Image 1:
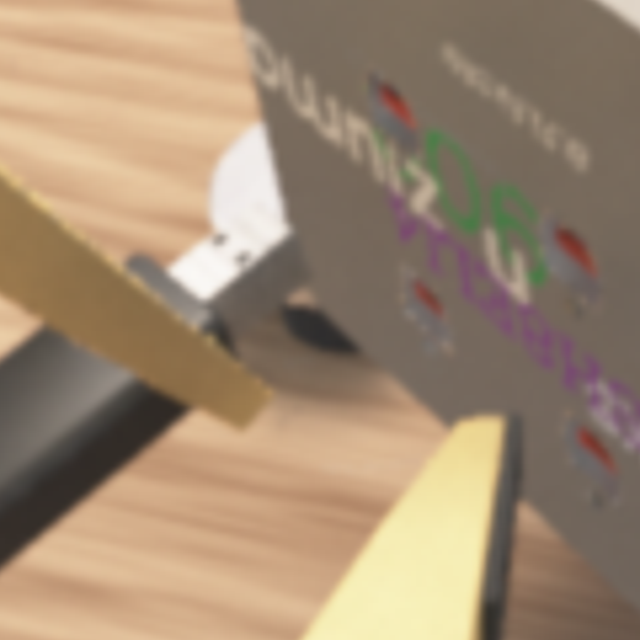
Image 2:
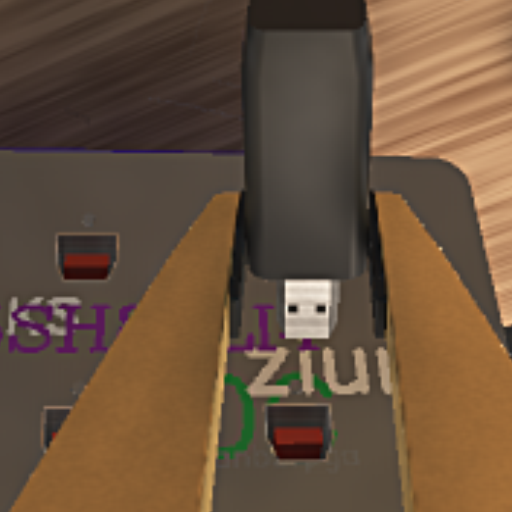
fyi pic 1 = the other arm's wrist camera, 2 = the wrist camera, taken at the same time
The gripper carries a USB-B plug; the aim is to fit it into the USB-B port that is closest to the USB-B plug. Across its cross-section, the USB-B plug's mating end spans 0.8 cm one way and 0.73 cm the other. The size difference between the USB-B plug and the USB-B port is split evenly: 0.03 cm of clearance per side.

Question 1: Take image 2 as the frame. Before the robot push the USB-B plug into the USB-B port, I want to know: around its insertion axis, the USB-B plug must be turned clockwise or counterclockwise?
Counterclockwise
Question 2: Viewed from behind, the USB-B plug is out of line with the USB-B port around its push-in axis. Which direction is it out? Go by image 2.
Clockwise
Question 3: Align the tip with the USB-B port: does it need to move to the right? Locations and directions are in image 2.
Yes
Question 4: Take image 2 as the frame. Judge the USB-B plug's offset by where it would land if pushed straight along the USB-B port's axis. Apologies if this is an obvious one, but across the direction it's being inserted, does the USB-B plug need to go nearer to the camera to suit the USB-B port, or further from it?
nearer
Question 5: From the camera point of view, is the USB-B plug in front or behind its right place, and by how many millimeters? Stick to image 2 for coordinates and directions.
Behind, 7.4 mm
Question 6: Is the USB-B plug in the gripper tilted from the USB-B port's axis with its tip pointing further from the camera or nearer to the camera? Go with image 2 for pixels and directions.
Nearer
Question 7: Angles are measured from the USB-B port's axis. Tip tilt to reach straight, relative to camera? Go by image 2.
4° away from the camera.
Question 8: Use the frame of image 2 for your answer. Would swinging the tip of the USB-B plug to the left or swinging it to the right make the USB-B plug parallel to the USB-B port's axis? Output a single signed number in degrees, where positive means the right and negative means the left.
-8
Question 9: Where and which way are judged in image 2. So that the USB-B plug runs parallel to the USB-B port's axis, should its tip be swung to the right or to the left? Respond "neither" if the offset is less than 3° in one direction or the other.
Left
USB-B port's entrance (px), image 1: (391, 112)
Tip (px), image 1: (281, 236)
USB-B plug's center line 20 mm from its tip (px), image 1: (127, 360)
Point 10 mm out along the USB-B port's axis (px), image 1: (311, 157)
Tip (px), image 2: (307, 316)
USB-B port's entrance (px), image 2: (299, 432)
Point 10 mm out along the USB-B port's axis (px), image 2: (308, 391)
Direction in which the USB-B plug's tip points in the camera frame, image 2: [0.00, 0.82, 0.57]
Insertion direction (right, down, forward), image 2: [-0.12, 0.76, 0.64]
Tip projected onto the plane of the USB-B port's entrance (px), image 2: (294, 381)
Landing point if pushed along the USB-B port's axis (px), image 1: (401, 168)
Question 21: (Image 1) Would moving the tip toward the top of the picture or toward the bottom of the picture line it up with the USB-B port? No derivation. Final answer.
Up
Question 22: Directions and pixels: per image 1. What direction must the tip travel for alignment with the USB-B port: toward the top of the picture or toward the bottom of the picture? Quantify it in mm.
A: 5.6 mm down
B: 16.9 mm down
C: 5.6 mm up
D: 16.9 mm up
C
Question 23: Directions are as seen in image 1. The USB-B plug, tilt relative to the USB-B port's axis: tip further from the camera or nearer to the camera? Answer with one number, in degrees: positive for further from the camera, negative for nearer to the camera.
0
